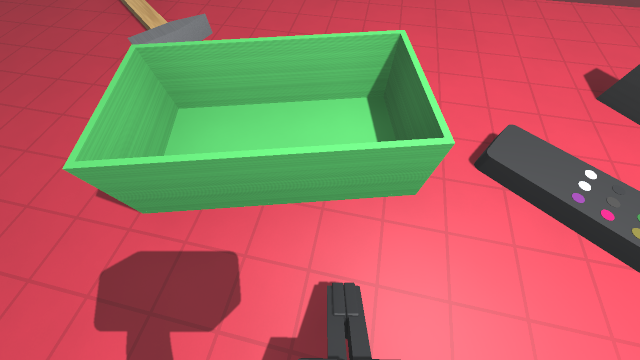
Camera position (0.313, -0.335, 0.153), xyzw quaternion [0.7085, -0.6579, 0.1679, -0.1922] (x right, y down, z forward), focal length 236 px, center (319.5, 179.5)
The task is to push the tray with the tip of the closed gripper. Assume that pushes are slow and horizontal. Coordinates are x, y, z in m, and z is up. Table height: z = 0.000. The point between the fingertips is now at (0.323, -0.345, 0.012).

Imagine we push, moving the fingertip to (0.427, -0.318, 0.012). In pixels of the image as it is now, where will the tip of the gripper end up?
(312, 138)

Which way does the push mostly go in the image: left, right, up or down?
up

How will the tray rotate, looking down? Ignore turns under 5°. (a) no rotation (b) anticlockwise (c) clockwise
b
